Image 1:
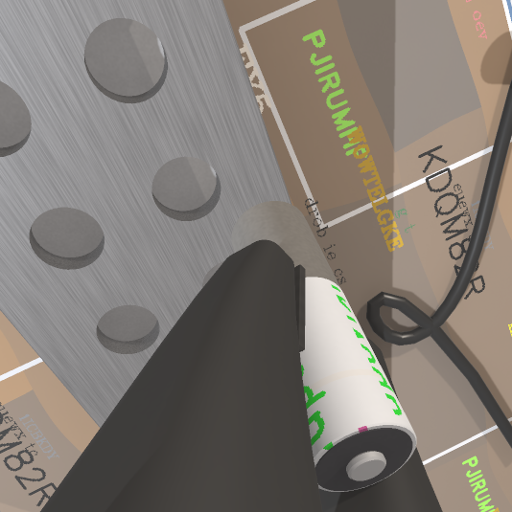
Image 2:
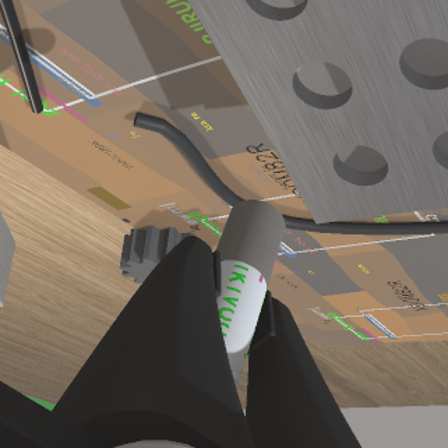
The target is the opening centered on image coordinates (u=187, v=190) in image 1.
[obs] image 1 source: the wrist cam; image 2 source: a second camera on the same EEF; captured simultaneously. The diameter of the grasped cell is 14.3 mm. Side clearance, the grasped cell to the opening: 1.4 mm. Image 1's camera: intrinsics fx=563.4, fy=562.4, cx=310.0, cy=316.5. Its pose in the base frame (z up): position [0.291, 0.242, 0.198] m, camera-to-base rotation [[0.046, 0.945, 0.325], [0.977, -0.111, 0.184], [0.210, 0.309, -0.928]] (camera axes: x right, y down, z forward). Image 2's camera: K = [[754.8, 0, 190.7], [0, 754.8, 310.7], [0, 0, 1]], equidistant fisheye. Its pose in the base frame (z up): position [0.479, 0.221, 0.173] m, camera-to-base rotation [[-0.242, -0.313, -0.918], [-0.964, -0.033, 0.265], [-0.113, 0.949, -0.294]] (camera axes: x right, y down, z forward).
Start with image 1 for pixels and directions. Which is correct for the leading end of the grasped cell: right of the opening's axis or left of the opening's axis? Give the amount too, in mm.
12 mm right
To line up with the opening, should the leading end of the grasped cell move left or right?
Left
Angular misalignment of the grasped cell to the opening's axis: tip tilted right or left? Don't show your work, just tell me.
Right
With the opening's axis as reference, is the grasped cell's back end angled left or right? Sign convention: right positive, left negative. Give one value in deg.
-3.5
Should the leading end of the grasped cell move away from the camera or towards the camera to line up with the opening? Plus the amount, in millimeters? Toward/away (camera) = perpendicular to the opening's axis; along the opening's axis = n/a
5 mm away
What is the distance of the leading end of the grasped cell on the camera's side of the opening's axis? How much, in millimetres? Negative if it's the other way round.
5
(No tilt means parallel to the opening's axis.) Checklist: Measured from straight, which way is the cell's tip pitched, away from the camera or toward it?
The tip is pitched 6.9° toward the camera.
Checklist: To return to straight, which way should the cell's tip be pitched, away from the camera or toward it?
The tip should be pitched 6.9° away from the camera.
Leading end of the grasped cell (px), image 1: (269, 233)
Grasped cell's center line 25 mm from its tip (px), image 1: (307, 324)
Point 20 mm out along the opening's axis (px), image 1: (199, 224)
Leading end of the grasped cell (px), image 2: (257, 220)
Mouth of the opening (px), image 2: (322, 85)
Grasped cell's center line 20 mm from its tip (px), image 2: (238, 276)
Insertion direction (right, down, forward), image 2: [0.27, -0.81, 0.52]
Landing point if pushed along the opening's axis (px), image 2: (291, 107)
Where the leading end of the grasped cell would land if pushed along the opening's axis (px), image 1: (223, 152)
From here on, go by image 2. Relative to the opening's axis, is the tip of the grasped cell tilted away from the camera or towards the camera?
Away
